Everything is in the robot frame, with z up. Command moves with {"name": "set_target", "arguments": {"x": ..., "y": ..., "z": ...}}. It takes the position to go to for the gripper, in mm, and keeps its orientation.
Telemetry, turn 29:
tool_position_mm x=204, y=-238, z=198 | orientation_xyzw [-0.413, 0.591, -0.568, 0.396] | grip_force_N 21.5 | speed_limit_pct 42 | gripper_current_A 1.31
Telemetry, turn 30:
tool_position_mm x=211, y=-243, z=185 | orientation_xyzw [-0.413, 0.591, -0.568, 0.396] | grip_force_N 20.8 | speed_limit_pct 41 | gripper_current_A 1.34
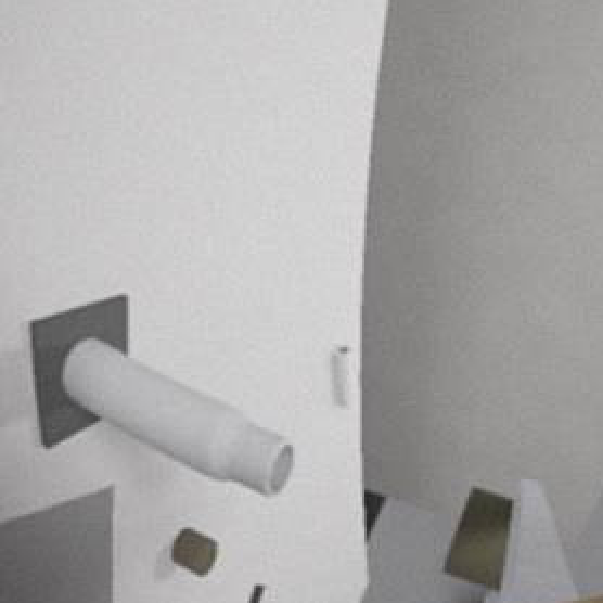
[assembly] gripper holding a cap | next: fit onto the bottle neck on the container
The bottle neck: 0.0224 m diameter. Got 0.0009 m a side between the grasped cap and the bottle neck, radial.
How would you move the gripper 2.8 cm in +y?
{"name": "set_target", "arguments": {"x": 211, "y": -215, "z": 185}}
